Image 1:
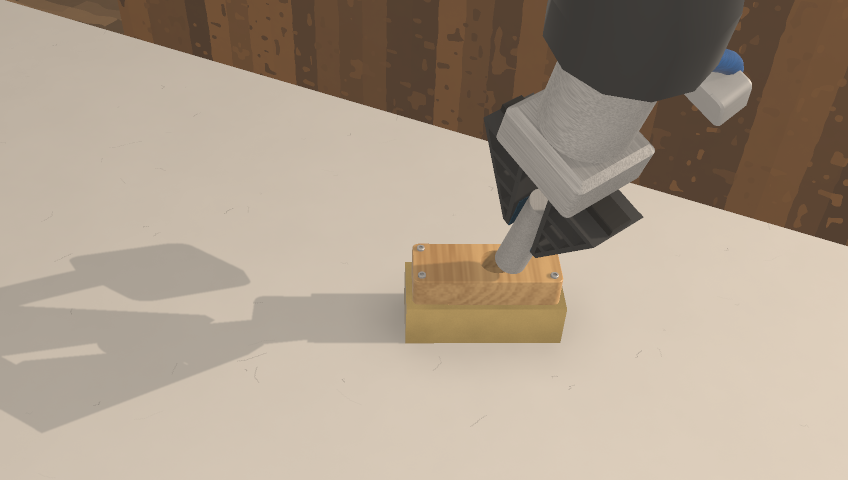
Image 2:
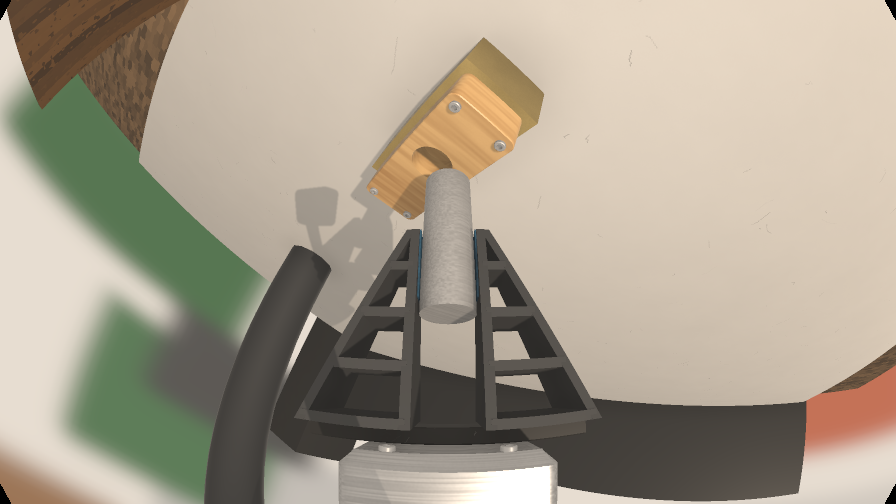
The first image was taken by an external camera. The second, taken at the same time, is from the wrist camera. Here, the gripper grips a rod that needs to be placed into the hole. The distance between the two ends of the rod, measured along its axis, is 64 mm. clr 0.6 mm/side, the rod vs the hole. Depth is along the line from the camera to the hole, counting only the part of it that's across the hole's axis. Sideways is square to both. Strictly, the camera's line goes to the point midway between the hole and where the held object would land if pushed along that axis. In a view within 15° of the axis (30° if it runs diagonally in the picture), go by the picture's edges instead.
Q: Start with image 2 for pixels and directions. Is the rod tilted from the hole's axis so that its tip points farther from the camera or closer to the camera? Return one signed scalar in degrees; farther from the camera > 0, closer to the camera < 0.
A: 7

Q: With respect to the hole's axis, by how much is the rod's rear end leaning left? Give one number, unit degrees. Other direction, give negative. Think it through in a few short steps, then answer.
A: Tip at (447, 184)
50 mm back along its center line: (447, 280)
If it were straight, that would be at (405, 274)
The difference has a component of 39.3 px right
At about 2.62 px/mm, that's 39.3 / 2.62 = 15.0 mm
Its rear end leans asin(15.0 / 50) = 17° that way, so its tip points left
Answer: -17
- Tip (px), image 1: (510, 260)
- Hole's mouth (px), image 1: (496, 261)
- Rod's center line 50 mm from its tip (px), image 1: (537, 216)
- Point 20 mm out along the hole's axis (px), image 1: (499, 238)
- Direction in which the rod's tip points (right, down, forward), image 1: [-0.24, 0.54, 0.80]
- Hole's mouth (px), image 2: (431, 163)
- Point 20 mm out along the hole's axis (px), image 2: (416, 191)
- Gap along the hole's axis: 10.7 mm
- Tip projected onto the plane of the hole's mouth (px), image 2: (455, 169)
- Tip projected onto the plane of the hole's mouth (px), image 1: (508, 272)

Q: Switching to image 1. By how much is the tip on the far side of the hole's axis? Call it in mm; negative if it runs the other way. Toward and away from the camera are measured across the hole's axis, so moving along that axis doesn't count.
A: -8.5

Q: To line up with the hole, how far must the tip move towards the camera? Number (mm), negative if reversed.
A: -8.5
